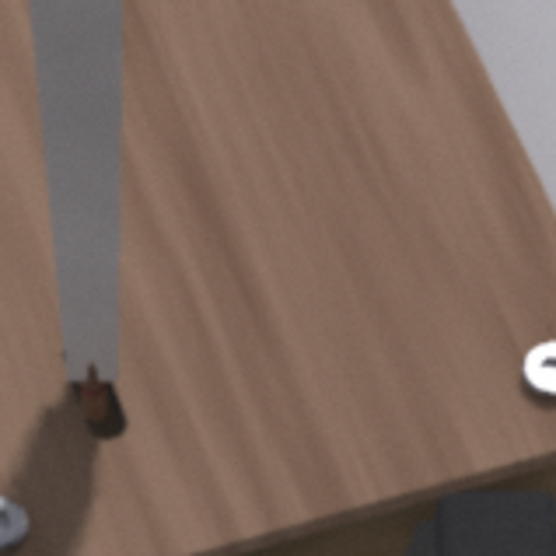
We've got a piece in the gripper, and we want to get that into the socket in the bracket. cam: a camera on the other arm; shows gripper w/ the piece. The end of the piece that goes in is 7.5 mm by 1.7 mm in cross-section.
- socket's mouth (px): (94, 388)
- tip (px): (93, 373)
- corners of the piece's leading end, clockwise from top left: (79, 325), (105, 325), (107, 422), (81, 422)
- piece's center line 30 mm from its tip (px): (82, 102)
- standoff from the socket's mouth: 2 mm
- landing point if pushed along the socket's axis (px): (94, 388)
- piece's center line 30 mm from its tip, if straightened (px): (70, 70)
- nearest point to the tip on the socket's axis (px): (93, 373)
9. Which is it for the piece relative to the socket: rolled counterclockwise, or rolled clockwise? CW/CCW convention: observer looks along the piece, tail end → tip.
clockwise
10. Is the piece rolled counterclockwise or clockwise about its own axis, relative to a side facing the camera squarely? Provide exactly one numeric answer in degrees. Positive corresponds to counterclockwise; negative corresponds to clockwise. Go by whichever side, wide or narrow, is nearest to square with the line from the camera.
-1
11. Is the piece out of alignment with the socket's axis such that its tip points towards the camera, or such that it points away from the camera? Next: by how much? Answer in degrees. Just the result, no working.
away, 4°
